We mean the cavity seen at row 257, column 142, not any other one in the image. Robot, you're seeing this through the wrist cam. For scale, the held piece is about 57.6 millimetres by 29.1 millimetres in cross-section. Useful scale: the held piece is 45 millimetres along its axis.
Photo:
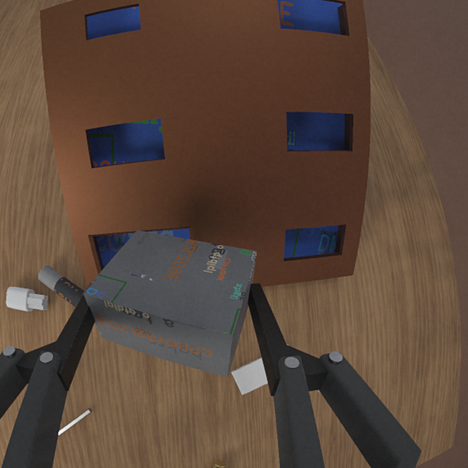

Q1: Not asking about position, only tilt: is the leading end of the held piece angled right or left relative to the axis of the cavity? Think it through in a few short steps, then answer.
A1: Leading end at [194, 264]
30 mm back along its center line: [170, 309]
If it were straight, that would be at [194, 303]
The difference has a component of 22.0 px left
At about 2.5 px/mm, that's 22.0 / 2.5 = 8.8 mm
Its tail end leans asin(8.8 / 30) = 17° that way, so its leading end points right
=> Right

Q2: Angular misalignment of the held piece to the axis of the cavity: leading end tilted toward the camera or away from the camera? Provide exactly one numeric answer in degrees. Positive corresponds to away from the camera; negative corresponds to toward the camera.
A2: -14

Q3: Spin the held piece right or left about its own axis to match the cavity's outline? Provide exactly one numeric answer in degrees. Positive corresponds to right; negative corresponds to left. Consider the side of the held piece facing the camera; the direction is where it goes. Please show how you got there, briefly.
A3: Across its leading end, its midline runs from [141, 253] to [253, 276]
Matched to the cavity, that would run from [142, 257] to [253, 272]
So it's rolled about 5° right
=> -5

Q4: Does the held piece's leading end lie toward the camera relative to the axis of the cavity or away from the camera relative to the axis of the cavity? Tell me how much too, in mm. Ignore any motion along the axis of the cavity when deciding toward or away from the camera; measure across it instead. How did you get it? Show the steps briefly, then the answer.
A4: Leading end at [194, 264], cavity at [142, 257]
Gap along the axis ≈ 34.4 mm
Pushed straight in, it lands at [194, 234]
Its miss has a component of 30.9 px toward the camera
Scale that way ≈ 1.48 px/mm
Offset = 30.9 / 1.48 = 20.9 mm
=> Toward, 20.9 mm

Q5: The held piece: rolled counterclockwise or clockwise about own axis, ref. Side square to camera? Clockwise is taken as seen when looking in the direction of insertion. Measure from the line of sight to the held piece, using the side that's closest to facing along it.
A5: Counterclockwise

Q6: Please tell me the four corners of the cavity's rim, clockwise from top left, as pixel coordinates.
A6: [91, 237], [189, 229], [193, 275], [102, 281]

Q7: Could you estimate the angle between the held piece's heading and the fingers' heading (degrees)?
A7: 22°

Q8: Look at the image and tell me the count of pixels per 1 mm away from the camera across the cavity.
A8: 1.4

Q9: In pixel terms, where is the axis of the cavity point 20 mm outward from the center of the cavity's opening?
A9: [137, 274]

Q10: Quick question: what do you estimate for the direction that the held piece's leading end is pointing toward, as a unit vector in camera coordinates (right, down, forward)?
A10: [0.32, -0.53, 0.78]

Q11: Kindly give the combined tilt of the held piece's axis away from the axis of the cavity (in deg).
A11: 22°
